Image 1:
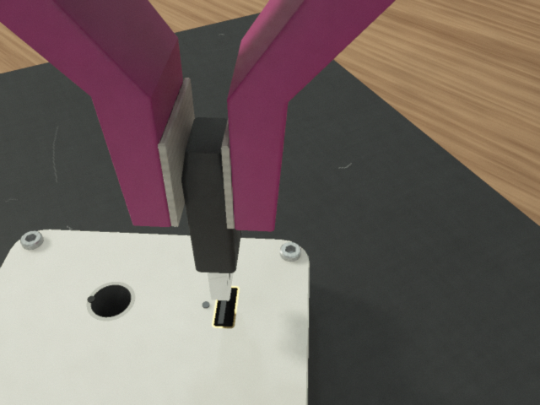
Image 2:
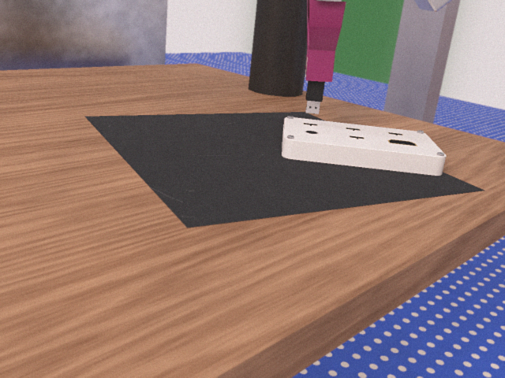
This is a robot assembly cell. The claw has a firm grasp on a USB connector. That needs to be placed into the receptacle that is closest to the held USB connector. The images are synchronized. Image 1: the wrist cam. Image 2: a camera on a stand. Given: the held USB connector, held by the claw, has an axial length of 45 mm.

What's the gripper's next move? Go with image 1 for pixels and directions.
It's lined up and straight, so push it straight in.
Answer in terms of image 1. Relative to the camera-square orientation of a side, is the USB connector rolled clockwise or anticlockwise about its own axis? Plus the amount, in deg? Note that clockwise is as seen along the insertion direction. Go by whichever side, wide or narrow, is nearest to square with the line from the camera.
clockwise, 12.1°
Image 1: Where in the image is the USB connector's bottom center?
(223, 280)
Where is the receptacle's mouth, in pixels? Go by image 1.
(226, 306)
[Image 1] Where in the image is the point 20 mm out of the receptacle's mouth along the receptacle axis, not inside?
(220, 256)
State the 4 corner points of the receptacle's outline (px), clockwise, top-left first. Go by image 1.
(219, 286), (238, 287), (232, 327), (213, 326)
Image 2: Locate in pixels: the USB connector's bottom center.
(312, 113)
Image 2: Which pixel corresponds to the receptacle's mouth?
(310, 124)
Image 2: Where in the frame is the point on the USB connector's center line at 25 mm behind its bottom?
(315, 86)
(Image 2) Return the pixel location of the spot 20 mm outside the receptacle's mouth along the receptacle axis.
(313, 103)
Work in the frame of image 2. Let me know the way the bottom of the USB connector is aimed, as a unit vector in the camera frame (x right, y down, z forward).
[-0.10, 0.93, 0.35]
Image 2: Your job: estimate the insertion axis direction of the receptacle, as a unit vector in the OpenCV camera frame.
[-0.10, 0.93, 0.35]
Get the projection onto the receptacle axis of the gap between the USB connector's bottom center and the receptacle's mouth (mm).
11 mm
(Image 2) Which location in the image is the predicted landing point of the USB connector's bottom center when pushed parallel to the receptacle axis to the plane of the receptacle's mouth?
(310, 124)
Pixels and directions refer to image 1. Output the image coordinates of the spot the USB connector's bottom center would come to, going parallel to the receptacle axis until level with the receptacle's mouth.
(226, 306)
